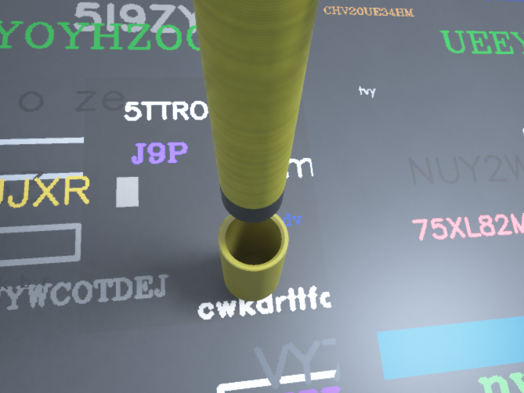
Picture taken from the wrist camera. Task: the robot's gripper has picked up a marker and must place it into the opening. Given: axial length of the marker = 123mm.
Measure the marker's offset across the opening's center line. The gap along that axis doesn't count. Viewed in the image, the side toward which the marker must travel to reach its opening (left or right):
Right
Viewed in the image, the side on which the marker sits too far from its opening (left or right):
Left
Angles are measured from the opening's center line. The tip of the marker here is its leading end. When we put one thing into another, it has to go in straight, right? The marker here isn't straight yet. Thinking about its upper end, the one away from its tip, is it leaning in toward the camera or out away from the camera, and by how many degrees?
In toward the camera, 2.9 degrees.
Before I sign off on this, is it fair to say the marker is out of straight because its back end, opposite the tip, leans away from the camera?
No
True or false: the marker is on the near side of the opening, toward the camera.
False
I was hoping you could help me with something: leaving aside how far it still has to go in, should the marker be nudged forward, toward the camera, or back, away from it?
forward
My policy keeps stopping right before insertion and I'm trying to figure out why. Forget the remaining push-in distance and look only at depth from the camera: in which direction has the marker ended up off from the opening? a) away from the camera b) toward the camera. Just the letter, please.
a
